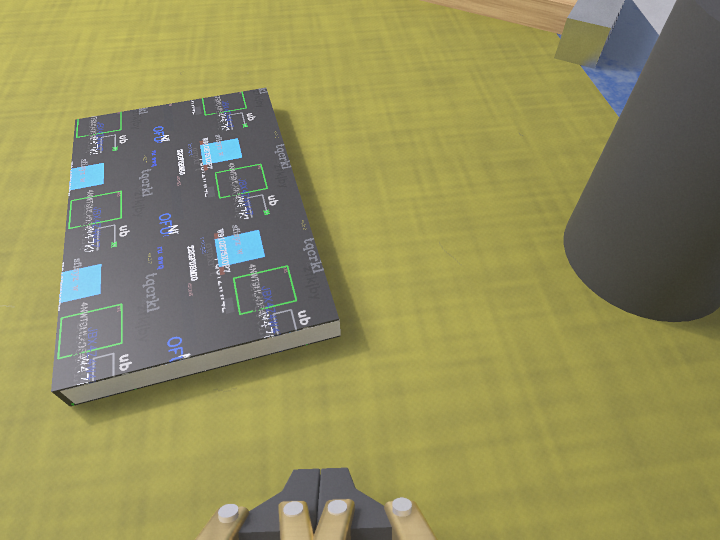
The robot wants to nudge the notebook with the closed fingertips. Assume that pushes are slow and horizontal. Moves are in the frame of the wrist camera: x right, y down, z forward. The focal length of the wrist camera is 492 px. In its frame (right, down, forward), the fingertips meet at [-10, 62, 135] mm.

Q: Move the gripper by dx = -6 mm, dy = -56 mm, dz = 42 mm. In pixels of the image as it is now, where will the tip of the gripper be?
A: [314, 288]

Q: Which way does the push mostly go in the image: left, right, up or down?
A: up

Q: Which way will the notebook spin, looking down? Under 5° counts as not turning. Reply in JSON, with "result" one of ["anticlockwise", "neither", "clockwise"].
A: {"result": "anticlockwise"}

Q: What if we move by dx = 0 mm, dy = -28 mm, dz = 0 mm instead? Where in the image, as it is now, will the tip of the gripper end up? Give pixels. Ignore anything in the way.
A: [321, 393]
